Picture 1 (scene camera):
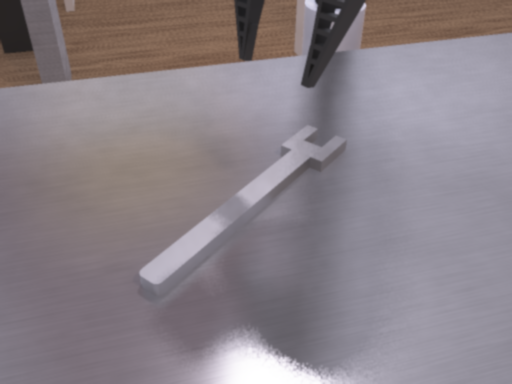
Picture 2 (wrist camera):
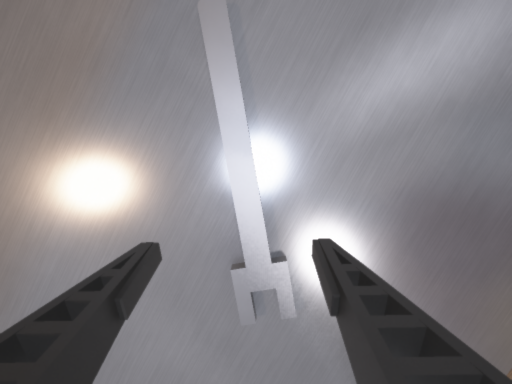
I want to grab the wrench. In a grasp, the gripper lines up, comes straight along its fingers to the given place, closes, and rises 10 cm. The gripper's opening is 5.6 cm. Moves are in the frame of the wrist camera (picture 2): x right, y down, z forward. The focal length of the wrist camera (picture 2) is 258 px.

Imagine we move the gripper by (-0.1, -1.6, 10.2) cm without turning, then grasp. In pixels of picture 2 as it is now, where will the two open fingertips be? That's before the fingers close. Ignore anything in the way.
(209, 200) and (281, 198)

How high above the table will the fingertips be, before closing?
0.6 cm

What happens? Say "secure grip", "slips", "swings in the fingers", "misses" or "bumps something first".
secure grip

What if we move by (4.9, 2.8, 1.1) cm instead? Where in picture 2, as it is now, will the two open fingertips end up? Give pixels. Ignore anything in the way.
(288, 311) and (424, 309)

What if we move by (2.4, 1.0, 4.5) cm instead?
(234, 250) and (337, 248)

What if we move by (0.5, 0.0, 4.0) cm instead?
(198, 233) and (305, 231)

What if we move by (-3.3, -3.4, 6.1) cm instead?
(144, 171) and (235, 169)

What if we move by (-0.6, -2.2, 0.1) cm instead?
(147, 192) and (295, 188)

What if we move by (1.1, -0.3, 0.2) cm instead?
(191, 241) and (338, 238)

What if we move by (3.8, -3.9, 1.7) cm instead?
(261, 153) and (389, 149)
